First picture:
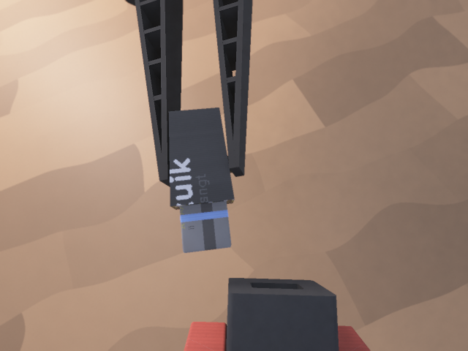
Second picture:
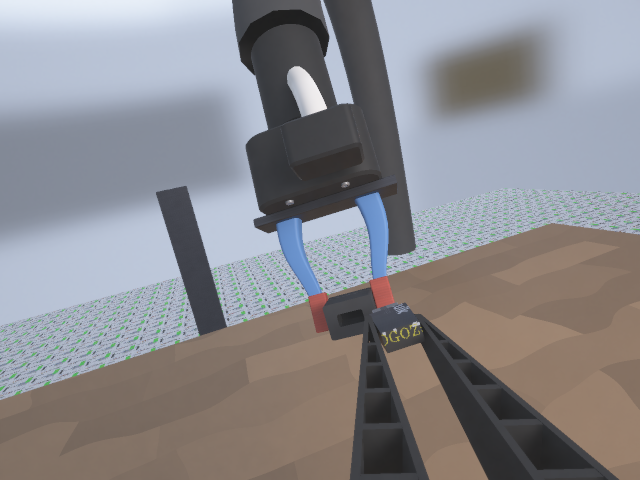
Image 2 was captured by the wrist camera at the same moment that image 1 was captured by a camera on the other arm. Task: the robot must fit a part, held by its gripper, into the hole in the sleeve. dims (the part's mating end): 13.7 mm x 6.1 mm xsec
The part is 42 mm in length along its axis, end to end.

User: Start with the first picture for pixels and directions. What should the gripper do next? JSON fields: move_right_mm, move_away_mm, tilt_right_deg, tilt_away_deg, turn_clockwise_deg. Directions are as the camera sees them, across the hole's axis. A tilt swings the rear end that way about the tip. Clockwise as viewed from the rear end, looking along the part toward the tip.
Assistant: {"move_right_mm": 19.9, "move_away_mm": 2.2, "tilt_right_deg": 9, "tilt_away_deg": -1, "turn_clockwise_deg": 2}
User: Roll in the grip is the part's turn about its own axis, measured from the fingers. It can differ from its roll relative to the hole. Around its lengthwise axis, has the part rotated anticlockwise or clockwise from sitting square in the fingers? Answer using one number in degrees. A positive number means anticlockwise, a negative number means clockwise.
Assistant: 16
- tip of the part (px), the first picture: [207, 249]
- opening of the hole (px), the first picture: [276, 285]
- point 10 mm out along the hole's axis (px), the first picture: [276, 249]
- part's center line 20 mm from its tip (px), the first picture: [201, 182]
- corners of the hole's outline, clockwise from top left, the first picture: [250, 282], [298, 283], [304, 289], [252, 287]
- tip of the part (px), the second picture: [385, 311]
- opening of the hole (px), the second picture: [350, 318]
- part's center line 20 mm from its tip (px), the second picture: [392, 321]
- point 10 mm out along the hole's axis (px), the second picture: [349, 323]
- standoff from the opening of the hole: 0.95 cm
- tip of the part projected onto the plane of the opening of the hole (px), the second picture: [385, 307]
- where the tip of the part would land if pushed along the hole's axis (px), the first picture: [206, 284]
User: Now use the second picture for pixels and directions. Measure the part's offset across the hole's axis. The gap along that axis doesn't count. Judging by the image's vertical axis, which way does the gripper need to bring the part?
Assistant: Down
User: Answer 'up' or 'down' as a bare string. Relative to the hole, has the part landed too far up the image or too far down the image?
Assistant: up
